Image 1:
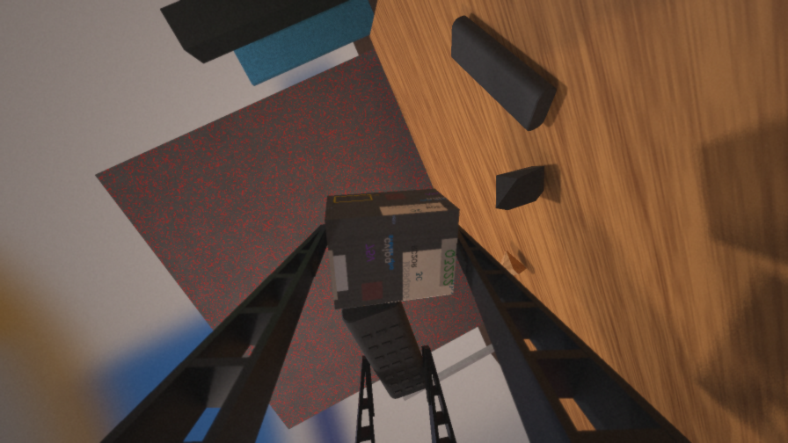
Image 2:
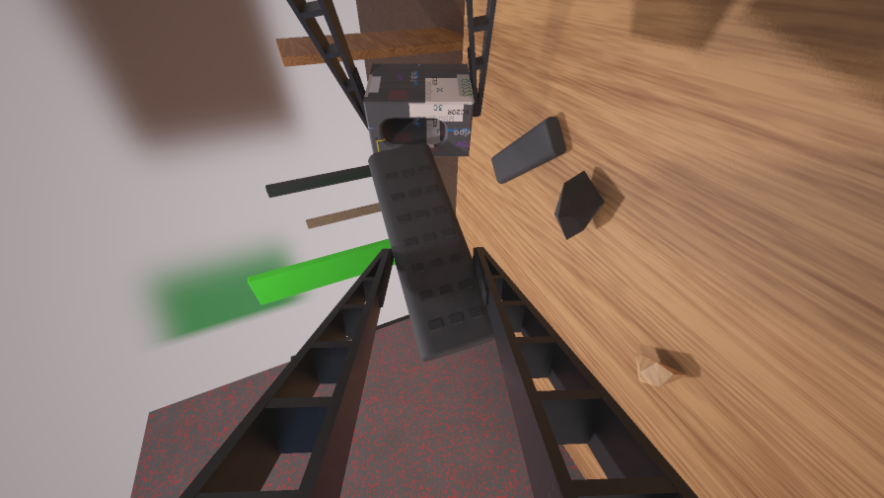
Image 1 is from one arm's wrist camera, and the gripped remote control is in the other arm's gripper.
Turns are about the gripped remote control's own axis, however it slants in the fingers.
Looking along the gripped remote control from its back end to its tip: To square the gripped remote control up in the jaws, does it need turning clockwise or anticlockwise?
anticlockwise
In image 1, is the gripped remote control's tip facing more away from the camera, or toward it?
toward
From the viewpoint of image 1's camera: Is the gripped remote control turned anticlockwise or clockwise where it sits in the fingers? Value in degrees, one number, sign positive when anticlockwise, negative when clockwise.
2
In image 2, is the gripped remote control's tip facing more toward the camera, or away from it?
away
